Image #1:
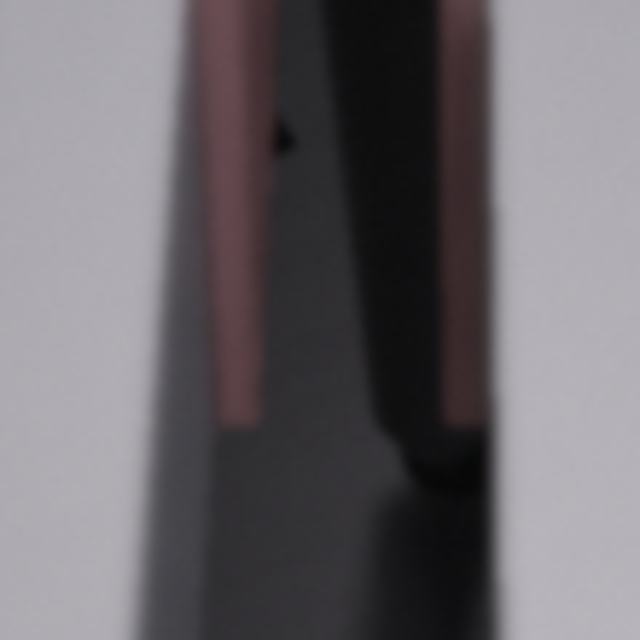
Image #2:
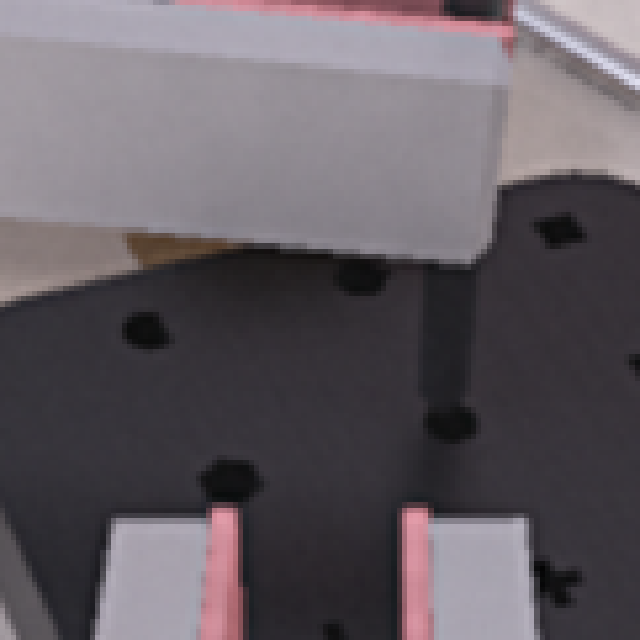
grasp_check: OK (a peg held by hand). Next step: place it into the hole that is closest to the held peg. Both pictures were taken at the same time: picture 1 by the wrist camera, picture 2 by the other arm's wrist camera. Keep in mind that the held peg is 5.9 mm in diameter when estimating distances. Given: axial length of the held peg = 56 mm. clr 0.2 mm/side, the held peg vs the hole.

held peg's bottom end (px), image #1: [440, 456]
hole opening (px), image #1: [466, 447]
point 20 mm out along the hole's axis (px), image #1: [426, 127]
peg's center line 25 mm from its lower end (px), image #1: [394, 55]
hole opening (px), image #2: [451, 422]
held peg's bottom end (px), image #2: [441, 409]
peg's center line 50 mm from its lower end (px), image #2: [471, 23]
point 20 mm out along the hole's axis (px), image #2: [467, 282]
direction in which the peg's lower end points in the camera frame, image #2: [-0.04, 0.65, 0.76]
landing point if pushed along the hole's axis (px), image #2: [440, 414]
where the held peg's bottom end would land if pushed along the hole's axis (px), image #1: [442, 468]

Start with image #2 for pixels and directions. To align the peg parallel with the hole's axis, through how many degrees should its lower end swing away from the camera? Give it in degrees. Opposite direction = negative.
-1

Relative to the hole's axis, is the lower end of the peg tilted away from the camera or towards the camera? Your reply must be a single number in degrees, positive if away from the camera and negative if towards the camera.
1

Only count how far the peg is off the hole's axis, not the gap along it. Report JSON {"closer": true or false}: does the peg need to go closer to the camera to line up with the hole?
{"closer": true}

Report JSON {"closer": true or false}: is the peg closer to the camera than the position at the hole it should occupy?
{"closer": false}
